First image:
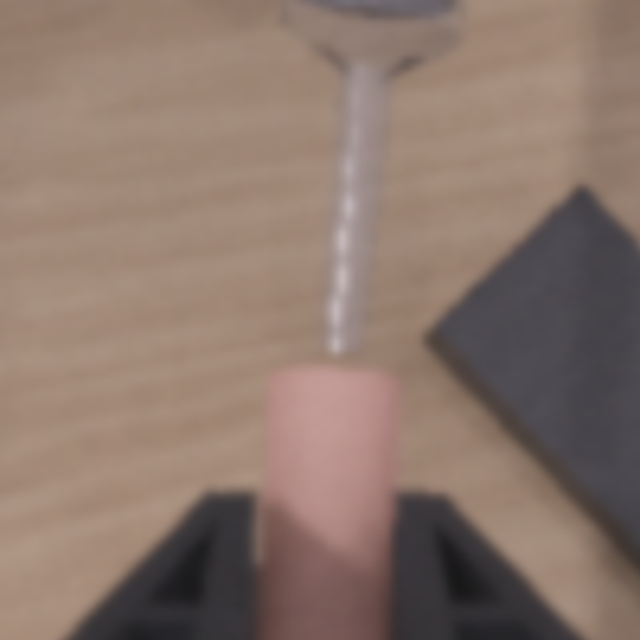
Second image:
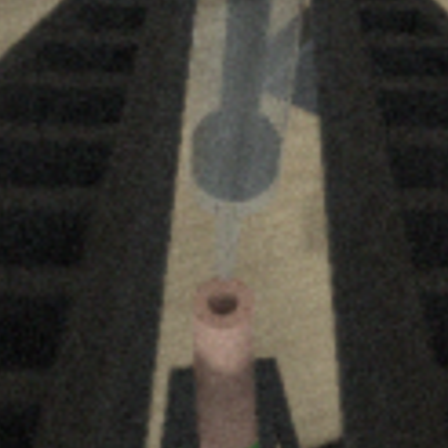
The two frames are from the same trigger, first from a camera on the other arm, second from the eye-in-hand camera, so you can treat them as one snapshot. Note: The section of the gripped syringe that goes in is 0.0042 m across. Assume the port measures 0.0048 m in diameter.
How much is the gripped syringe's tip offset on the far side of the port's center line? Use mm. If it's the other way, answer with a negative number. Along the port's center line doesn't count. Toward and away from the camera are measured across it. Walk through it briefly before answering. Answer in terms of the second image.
The second image: tip at [223, 272], port at [223, 302]
The first image: tip at [340, 353], port at [335, 377]
Let g be the gap along the axis, d the offset away from the second image's camera, and s the offset to the right in the second image
s ≈ 0.1 mm
In the second image it looks 4.5 mm out along the axis: 0.54 g + 0.84 d = 4.5
In the first image it looks 1.8 mm out along the axis: 0.99 g - 0.12 d + 0.01 s = 1.8
Solving: g = 2.3 mm, d = 3.9 mm
Final answer: 3.9
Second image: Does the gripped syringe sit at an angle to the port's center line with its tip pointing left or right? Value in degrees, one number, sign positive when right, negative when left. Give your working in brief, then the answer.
Tip at [223, 272]
50 mm back along its center line: [244, 56]
If it were straight, that would be at [223, 55]
The difference has a component of 21.4 px right
At about 7.63 px/mm, that's 21.4 / 7.63 = 2.8 mm
Its rear end leans asin(2.8 / 50) = 3° that way, so its tip points left
Final answer: -3
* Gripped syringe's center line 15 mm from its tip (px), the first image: [359, 152]
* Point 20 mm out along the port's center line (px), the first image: [345, 102]
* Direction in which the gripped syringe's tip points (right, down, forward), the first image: [-0.09, 1.00, -0.03]
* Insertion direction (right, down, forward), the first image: [-0.04, 1.00, -0.04]
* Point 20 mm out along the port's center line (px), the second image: [222, 226]
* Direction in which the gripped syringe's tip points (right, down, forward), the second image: [-0.11, 0.75, 0.66]
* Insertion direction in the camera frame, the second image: [-0.05, 0.75, 0.66]
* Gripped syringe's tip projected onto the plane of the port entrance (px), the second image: [223, 281]
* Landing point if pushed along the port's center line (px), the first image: [339, 384]
